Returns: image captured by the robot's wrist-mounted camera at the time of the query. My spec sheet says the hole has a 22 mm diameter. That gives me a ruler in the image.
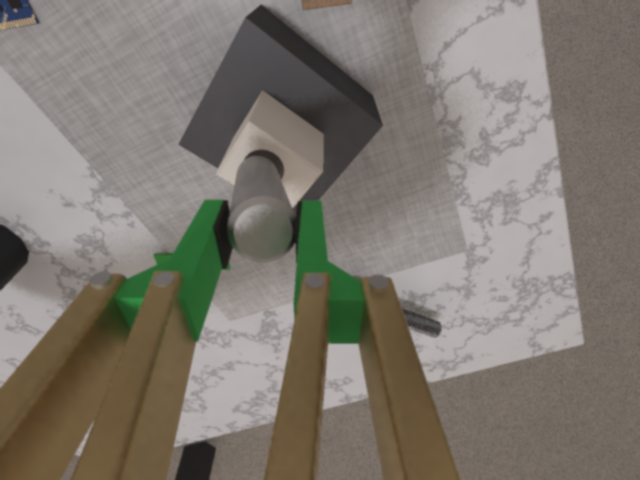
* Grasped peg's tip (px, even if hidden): (257, 176)
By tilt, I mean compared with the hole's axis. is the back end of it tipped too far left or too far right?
right
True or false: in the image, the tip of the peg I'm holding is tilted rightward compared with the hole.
False
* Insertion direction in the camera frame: [0.01, -0.62, 0.79]
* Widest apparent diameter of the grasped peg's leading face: 34 px
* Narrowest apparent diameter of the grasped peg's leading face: 33 px
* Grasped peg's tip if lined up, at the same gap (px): (262, 171)
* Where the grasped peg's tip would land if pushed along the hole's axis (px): (258, 173)
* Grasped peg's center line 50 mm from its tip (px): (260, 200)
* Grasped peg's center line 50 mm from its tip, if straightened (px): (240, 234)
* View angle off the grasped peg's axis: 11°
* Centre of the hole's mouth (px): (263, 169)
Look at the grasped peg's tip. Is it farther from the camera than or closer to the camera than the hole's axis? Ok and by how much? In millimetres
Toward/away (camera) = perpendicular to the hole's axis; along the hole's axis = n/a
Farther, 3.3 mm
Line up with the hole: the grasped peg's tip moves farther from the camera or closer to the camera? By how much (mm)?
Closer, 3.3 mm
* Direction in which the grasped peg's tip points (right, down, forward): [-0.18, -0.35, 0.92]
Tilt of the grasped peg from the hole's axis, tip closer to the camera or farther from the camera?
Farther
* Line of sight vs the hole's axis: 29°
